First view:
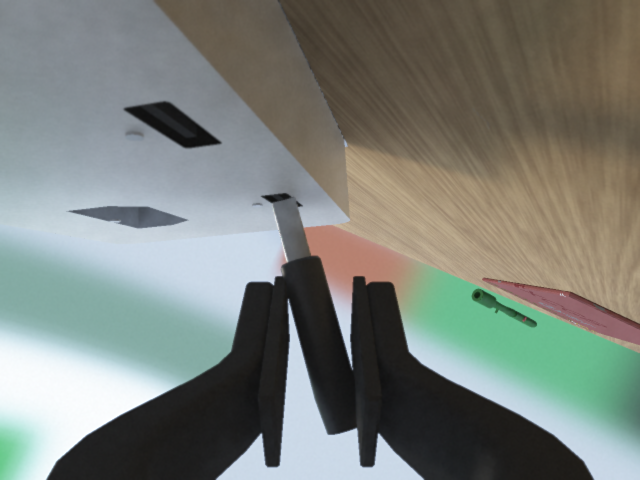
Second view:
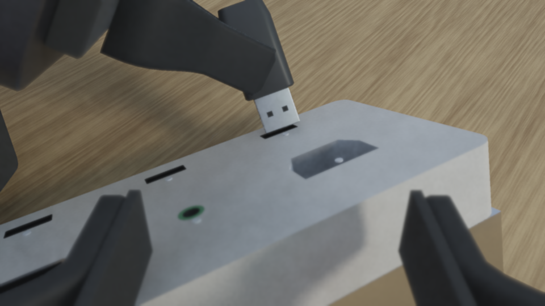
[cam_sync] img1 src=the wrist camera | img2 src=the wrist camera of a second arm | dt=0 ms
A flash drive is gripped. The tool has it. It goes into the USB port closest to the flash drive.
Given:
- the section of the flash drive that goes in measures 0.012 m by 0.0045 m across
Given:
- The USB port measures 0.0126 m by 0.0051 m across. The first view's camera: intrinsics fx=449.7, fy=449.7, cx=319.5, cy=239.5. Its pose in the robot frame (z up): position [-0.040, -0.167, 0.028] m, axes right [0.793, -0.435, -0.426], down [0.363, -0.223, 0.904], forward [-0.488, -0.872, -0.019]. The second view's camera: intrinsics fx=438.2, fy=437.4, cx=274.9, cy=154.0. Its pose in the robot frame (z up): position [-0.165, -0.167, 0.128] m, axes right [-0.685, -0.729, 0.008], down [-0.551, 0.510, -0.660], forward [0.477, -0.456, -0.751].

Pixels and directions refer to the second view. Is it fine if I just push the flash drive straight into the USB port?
Not yet. Swing the flash drive's rear end 6 degrees right and 11 degrees towards the camera, pivoting on its leading end. Turn it 15 degrees counterclockwise, as seen from its rear end. Move the flash drive 2 mm left. Then slide it straight in.
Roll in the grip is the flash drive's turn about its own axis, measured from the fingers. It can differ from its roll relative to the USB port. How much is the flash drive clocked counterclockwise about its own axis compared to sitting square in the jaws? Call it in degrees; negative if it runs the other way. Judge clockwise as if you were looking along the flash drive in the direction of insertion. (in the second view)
-2
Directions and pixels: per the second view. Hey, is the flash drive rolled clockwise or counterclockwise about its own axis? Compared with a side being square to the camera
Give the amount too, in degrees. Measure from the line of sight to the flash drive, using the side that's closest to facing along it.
Counterclockwise, 5 degrees
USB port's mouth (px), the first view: x=283, y=201
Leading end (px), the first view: x=284, y=208
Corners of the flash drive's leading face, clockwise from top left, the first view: x=271, y=201, x=294, y=195, x=295, y=213, x=275, y=219
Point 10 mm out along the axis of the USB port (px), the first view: x=285, y=252
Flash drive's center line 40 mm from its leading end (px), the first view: x=340, y=413
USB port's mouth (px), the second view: x=278, y=131
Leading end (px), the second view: x=282, y=127
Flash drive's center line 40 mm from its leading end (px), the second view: x=240, y=9
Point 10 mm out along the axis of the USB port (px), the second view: x=272, y=103
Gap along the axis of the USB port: 1 mm
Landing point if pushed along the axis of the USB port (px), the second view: x=283, y=129
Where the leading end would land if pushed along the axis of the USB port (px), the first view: x=284, y=203
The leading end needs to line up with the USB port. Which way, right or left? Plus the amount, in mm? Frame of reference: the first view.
0 mm
